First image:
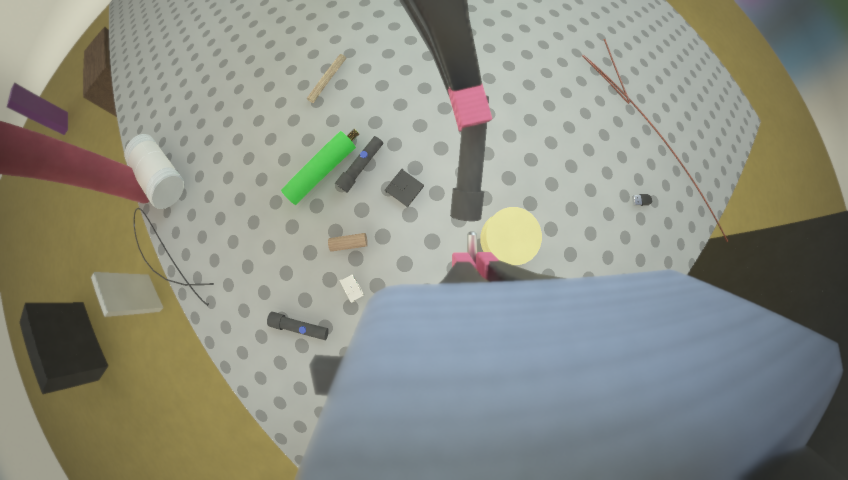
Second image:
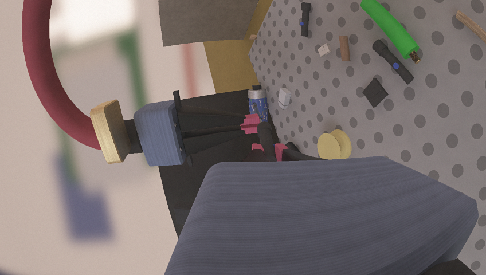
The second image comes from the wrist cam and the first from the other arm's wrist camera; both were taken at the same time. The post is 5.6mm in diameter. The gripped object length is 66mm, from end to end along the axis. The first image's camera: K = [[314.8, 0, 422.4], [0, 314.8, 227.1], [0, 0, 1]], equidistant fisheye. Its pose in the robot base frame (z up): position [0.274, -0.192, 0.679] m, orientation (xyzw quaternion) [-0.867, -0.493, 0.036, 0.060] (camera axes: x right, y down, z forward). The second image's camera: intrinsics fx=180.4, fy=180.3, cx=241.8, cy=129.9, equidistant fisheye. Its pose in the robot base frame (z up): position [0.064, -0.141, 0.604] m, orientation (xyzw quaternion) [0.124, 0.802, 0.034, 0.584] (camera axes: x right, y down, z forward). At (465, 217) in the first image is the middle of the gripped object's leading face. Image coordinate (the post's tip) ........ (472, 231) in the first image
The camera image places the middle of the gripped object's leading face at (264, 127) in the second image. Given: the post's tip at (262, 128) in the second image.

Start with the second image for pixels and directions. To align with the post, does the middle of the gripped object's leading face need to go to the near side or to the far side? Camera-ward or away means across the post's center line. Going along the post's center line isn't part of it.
far side

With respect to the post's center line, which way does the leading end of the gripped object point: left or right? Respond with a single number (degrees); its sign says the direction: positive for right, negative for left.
4.2

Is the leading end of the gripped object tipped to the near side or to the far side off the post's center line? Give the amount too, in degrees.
near side, 4.5°

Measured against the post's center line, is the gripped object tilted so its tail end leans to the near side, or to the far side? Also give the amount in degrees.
far side, 4.5°

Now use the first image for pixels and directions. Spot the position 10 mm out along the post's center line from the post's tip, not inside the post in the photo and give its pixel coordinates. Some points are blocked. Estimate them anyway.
(472, 213)

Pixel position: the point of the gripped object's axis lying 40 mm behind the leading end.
(472, 143)

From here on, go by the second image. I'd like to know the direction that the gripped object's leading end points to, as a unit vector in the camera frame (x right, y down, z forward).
[0.03, -0.47, 0.88]

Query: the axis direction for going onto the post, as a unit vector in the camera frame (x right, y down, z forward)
[-0.02, -0.38, 0.92]

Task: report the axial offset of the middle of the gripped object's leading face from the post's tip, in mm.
7.7 mm

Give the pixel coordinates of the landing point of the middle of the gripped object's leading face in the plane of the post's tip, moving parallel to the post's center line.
(263, 125)

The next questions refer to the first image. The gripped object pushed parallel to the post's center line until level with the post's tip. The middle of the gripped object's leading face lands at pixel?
(465, 231)
